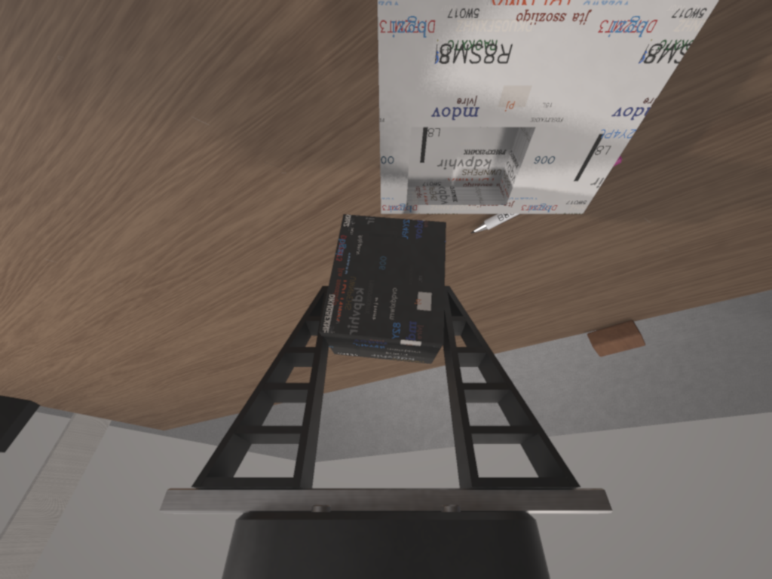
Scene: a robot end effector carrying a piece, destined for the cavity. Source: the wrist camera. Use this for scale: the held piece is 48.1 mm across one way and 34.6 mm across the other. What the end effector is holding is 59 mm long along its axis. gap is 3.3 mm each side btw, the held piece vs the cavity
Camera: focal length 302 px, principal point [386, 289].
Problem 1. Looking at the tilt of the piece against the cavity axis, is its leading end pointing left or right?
right

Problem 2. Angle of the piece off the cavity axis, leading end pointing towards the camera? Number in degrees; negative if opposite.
11

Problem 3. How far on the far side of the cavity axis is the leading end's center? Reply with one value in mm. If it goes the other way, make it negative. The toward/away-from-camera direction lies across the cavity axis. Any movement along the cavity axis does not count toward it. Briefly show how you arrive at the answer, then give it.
Leading end at [393, 238], cavity at [463, 170]
Gap along the axis ≈ 21.2 mm
Pushed straight in, it lands at [393, 212]
Its miss has a component of 28.5 px farther from the camera
Scale that way ≈ 1.61 px/mm
Offset = 28.5 / 1.61 = 17.7 mm
So: 17.7
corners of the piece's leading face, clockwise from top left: [344, 214], [444, 221], [435, 259], [352, 252]
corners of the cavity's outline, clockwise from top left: [411, 126], [535, 126], [506, 205], [406, 205]
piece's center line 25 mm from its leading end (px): [389, 281]
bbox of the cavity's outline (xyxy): [406, 126, 535, 205]
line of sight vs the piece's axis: 55 degrees
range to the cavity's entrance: 16.4 cm
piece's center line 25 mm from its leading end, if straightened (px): [394, 275]
